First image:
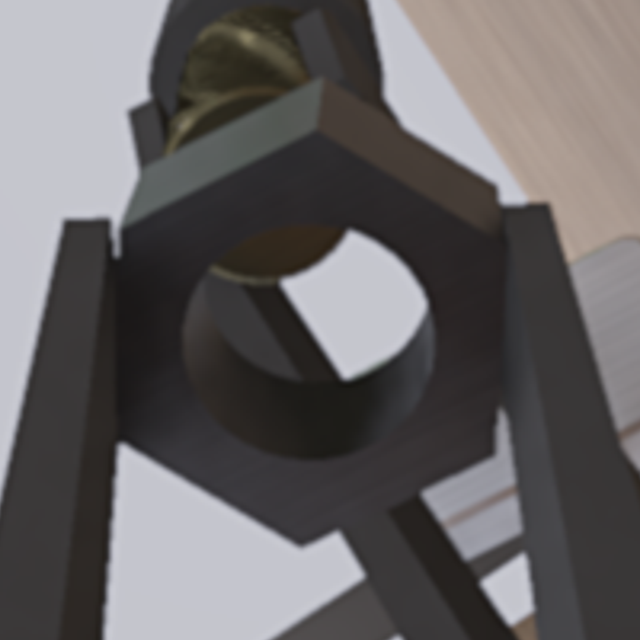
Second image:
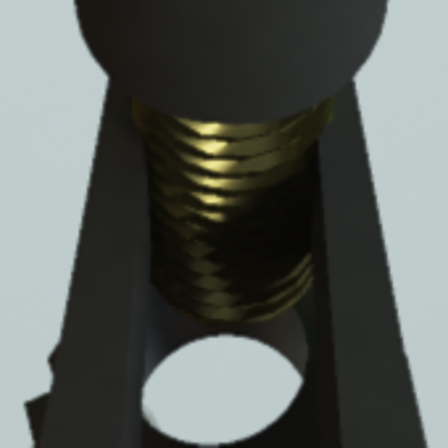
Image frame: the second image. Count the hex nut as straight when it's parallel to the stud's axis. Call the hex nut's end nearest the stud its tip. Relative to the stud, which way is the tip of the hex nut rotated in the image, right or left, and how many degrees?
Left, 4 degrees

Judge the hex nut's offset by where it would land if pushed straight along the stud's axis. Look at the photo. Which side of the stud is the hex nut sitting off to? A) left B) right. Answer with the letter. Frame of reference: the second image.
A

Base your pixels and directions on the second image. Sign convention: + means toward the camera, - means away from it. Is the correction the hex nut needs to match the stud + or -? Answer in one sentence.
The correction is -.
